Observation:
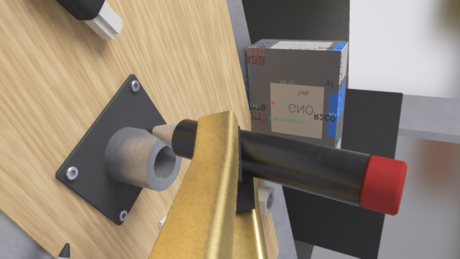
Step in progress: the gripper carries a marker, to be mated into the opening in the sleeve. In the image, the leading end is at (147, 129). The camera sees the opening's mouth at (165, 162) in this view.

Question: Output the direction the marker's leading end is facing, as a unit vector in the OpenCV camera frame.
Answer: [-0.85, -0.17, 0.50]
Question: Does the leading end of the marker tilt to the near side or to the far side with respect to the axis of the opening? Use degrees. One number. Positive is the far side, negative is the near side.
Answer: 5
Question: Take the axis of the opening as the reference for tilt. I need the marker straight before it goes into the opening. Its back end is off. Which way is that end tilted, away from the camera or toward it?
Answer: Toward the camera.
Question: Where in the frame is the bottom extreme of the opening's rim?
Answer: (161, 180)
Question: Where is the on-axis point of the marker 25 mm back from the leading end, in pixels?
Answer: (188, 138)
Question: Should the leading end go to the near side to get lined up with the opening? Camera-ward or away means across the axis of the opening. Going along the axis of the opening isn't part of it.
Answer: No
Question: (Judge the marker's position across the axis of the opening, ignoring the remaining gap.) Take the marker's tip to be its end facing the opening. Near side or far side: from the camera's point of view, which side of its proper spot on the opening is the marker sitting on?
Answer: Near side
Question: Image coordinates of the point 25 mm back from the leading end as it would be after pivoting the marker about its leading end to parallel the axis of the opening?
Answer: (191, 136)
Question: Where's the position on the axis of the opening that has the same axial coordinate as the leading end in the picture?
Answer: (167, 163)
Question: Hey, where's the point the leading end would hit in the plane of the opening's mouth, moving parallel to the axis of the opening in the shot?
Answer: (145, 128)
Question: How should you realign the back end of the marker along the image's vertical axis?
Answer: Tilt it up
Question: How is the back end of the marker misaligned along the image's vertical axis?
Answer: Tilted down
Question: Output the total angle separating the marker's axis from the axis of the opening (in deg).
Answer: 5
